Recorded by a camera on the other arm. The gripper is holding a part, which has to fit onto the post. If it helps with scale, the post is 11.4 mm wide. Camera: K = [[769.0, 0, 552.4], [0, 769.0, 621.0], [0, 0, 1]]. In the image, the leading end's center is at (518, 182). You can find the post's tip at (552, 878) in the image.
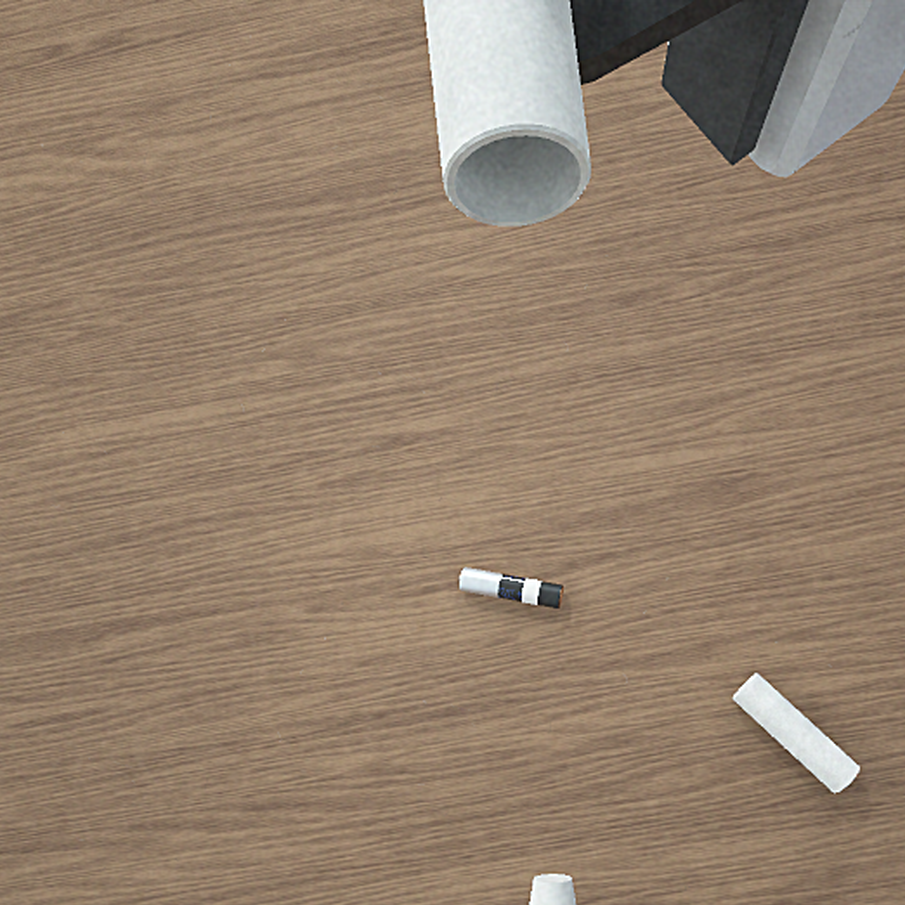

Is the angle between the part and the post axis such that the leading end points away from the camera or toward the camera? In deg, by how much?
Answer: 0.0°

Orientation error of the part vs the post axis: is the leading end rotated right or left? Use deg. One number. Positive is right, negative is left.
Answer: 6.6

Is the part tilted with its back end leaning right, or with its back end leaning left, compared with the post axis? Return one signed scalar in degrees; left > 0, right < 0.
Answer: 6.6
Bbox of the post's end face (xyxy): [534, 874, 571, 882]
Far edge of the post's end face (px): (552, 874)
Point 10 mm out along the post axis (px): (552, 765)
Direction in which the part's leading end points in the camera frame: [0.12, 0.99, -0.10]
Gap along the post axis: 66.7 mm
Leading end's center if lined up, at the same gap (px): (552, 181)
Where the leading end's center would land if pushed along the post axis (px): (514, 877)
